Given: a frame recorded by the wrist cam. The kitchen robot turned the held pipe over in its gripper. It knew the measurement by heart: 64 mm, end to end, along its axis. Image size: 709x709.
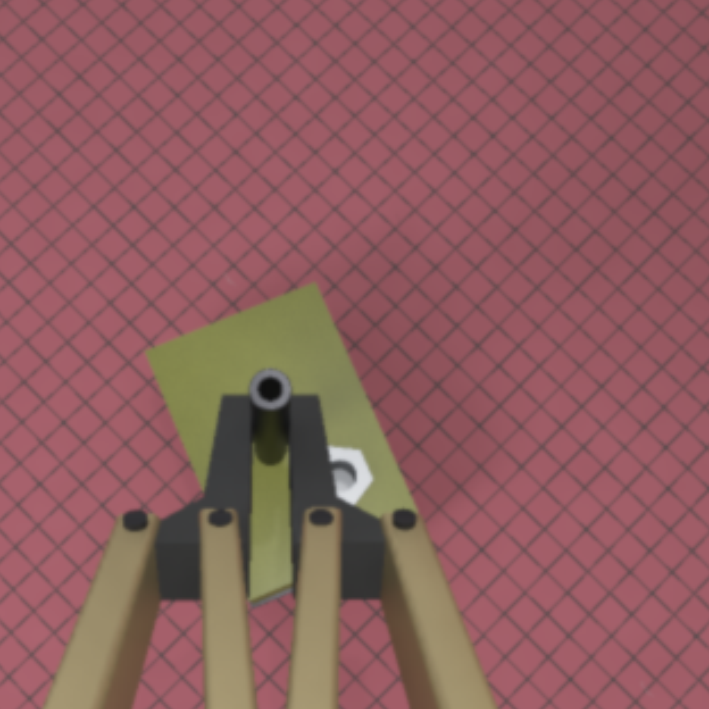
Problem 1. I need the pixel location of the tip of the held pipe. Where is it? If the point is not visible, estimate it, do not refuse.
(270, 450)
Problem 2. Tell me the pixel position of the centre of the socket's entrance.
(340, 475)
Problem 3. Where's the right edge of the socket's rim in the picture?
(357, 475)
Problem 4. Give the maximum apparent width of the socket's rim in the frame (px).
33
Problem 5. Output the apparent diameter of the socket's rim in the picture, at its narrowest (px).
32
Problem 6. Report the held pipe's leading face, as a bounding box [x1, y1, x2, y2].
[254, 435, 286, 466]
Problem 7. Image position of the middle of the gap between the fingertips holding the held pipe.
(270, 421)
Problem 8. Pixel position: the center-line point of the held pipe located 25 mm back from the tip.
(270, 430)
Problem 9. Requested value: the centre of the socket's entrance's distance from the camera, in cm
24.0 cm
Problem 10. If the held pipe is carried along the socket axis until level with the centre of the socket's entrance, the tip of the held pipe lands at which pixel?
(271, 454)
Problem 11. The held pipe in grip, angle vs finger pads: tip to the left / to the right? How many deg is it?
0 deg
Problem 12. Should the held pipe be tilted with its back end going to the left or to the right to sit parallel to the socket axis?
left
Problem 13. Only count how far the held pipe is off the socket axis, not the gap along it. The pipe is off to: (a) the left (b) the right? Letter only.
a
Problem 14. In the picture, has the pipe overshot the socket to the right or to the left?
It has overshot to the left.
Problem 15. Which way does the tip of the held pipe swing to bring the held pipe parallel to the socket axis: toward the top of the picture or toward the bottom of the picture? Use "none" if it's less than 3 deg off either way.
none
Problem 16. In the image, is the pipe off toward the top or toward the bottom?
Top
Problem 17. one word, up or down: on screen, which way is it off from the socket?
up
